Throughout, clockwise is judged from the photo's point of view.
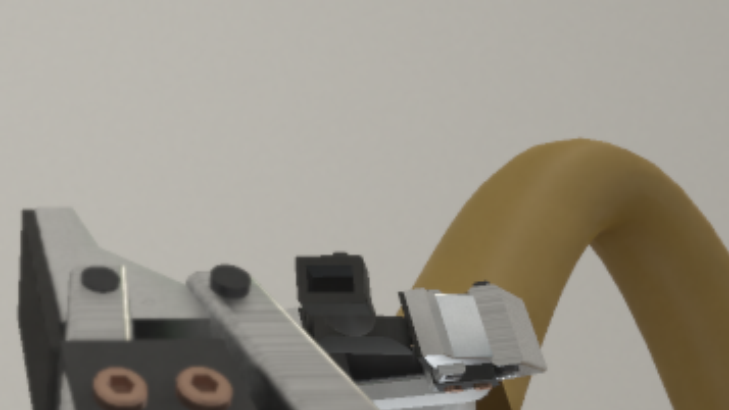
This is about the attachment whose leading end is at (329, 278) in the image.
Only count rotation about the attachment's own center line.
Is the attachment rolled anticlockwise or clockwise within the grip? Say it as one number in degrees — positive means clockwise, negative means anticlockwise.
+9
